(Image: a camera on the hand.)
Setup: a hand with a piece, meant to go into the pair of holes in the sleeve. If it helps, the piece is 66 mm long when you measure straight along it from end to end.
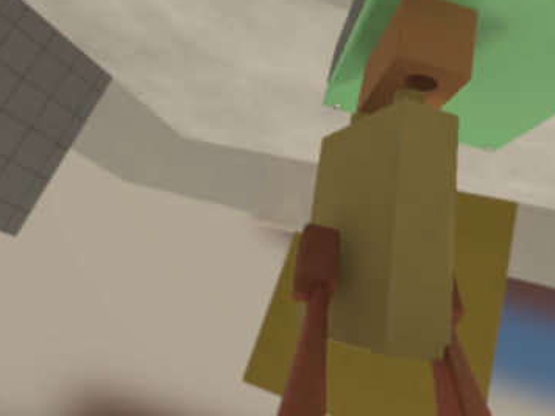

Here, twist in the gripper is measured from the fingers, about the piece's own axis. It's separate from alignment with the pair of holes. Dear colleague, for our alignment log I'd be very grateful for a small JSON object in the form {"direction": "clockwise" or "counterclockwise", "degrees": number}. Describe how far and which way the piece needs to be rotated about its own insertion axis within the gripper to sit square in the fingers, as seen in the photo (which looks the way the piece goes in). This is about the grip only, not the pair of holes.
{"direction": "counterclockwise", "degrees": 17}
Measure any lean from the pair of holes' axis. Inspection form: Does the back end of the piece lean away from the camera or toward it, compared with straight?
The back end leans 4° away from the camera.
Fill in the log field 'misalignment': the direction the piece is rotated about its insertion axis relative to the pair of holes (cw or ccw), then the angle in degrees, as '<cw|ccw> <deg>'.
cw 16
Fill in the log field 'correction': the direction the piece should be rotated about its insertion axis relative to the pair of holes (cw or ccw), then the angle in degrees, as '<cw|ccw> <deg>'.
ccw 16
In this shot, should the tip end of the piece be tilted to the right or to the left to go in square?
It should be tilted to the right.
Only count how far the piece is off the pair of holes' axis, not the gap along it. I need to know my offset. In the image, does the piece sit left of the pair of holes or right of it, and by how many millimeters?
Left of it, 5.8 mm
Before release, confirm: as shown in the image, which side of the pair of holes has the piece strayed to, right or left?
Left
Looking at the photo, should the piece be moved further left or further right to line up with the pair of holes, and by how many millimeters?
Further right, 5.8 mm
